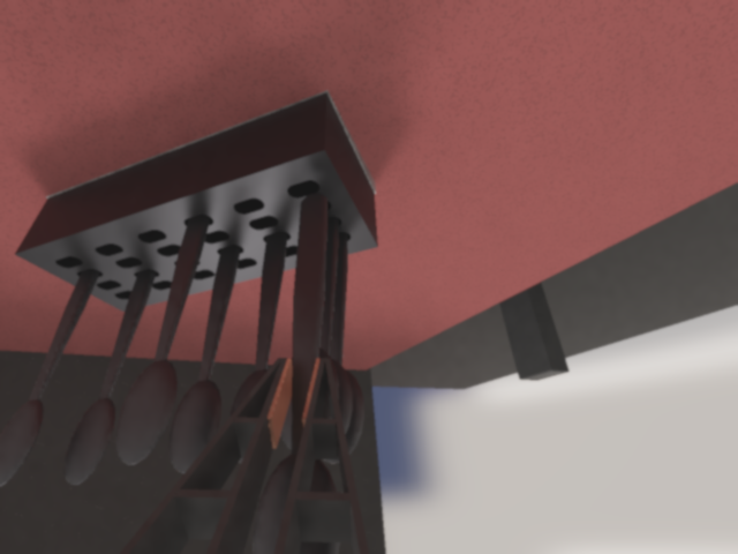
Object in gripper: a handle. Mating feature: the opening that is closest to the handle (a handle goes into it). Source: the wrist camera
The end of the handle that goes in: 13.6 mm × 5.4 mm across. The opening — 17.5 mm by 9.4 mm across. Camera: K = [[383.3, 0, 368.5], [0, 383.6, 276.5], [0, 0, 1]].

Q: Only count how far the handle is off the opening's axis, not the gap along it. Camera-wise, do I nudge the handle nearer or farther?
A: farther

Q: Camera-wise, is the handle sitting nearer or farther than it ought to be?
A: nearer

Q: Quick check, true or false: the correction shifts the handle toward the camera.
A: False

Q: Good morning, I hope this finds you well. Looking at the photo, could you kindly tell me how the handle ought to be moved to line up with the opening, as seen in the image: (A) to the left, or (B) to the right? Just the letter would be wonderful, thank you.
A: A

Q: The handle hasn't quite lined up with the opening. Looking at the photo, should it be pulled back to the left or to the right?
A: It should be pulled back to the left.

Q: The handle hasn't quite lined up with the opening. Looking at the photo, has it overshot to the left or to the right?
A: It has overshot to the right.

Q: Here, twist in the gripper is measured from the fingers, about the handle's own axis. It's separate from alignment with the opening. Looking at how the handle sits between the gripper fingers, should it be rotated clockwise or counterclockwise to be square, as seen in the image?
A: Clockwise

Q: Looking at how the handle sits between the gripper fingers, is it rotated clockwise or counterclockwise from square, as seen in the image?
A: Counterclockwise
